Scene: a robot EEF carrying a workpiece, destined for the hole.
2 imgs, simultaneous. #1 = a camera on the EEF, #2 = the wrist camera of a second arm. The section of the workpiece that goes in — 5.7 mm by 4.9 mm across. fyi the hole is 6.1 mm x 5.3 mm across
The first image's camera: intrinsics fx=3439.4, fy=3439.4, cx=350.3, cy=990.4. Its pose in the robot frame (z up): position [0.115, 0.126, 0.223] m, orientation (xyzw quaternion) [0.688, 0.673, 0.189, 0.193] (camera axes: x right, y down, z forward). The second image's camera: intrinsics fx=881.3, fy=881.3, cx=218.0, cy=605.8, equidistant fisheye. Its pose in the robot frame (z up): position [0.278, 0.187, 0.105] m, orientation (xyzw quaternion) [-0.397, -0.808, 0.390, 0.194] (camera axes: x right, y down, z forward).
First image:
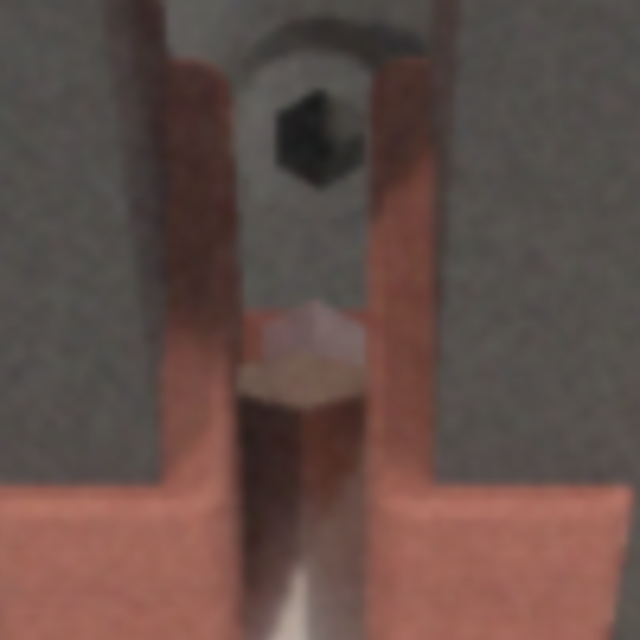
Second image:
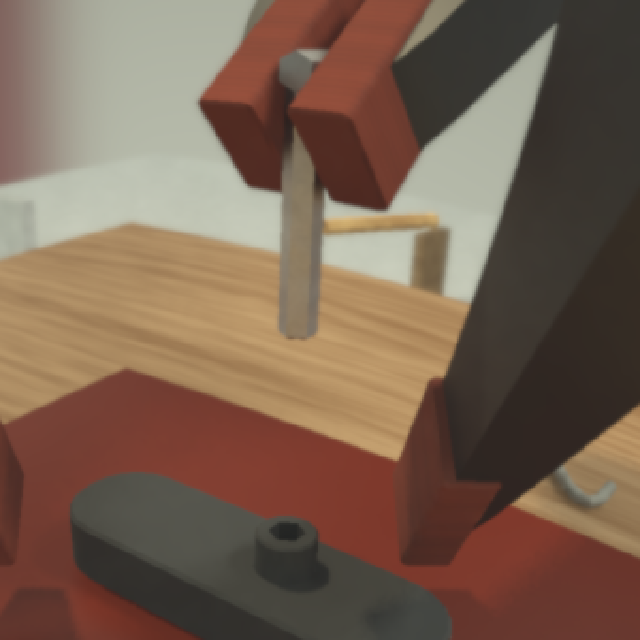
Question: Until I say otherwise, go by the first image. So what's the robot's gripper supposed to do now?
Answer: It's lined up and straight, so guide it straight in.

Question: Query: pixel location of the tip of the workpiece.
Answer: (314, 351)

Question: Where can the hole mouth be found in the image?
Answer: (319, 139)

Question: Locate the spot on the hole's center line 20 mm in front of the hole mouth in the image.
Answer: (316, 256)

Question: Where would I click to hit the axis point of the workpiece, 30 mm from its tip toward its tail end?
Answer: (307, 608)

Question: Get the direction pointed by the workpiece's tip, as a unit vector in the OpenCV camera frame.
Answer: [0.00, -0.52, 0.85]

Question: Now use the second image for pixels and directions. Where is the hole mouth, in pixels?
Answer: (287, 531)

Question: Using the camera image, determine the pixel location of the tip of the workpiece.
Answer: (297, 333)

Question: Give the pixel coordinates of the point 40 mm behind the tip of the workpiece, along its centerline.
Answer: (308, 53)

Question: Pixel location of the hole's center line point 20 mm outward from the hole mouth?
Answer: (293, 420)

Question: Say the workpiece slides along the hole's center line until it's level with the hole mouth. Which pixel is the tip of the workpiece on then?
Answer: (287, 531)

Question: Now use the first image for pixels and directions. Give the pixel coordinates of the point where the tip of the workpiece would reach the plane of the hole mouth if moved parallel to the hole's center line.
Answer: (319, 139)
